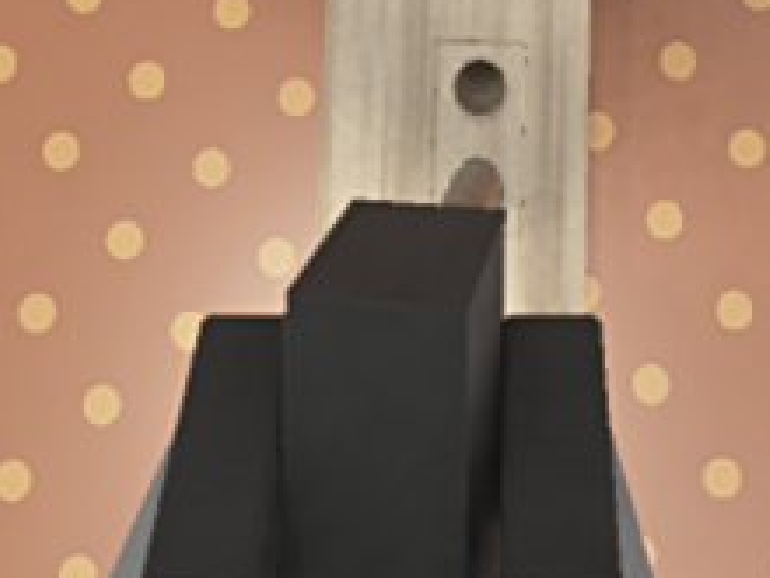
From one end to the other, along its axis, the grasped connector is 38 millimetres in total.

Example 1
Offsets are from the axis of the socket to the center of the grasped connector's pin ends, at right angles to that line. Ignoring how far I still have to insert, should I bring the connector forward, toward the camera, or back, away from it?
I should bring it forward.
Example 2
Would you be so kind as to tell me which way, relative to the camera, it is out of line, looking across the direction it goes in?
Away from the camera
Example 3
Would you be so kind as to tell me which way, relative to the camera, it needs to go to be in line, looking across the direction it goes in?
Toward the camera
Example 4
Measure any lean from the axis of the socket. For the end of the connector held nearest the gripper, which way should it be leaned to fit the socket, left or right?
right
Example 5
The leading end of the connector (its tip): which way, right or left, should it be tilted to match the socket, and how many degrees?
Left, 10°
